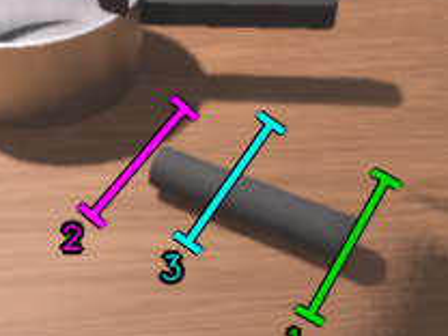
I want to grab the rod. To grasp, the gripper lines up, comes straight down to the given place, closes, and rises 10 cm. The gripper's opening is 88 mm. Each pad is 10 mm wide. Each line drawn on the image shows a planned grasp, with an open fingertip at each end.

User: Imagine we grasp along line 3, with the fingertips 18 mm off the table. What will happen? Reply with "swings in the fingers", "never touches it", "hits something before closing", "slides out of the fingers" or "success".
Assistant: slides out of the fingers
